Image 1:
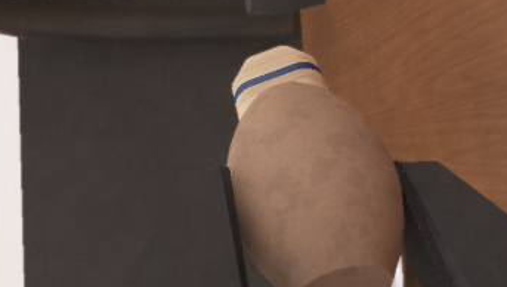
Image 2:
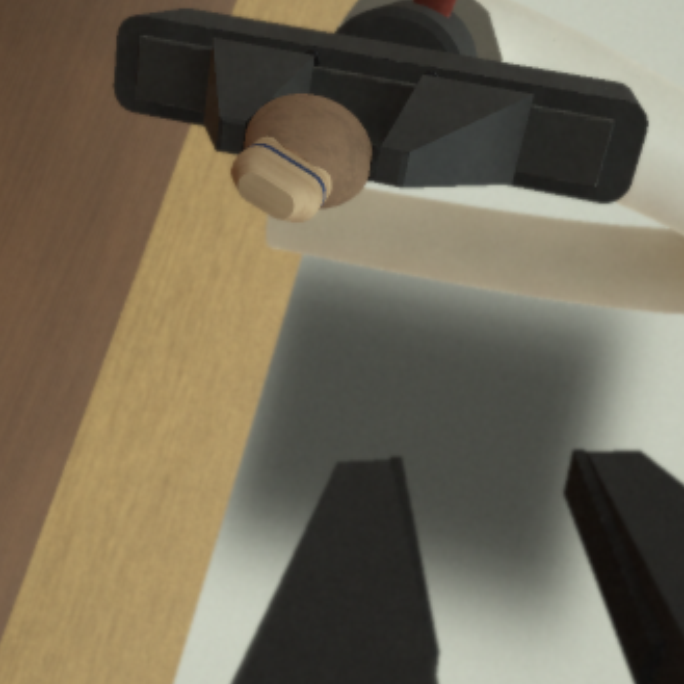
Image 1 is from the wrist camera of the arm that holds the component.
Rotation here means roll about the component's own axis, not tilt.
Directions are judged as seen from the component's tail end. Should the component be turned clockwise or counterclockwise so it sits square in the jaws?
clockwise
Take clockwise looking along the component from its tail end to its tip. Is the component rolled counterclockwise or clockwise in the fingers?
counterclockwise
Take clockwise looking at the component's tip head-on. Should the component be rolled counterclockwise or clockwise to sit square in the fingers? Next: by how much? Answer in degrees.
counterclockwise, 21.3°
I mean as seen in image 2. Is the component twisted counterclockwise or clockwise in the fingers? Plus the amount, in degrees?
clockwise, 21.3°
